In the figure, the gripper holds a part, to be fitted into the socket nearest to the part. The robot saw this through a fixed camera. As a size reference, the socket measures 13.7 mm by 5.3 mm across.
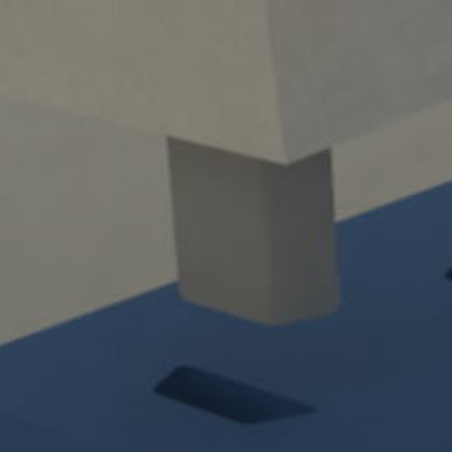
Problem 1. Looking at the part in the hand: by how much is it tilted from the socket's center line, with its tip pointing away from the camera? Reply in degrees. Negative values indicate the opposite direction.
1
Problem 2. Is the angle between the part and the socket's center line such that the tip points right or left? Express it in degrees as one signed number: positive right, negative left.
2
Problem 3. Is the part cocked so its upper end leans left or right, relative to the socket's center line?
left
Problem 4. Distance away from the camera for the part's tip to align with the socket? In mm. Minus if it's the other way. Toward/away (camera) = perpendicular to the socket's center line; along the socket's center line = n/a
-3.6
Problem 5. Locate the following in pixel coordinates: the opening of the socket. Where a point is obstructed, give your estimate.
[224, 397]
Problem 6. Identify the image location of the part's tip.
[249, 301]
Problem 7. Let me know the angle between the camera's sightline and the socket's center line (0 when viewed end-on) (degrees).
68°
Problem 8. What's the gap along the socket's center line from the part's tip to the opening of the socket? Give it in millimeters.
5.7 mm
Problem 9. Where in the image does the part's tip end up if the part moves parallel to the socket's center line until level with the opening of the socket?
[251, 376]
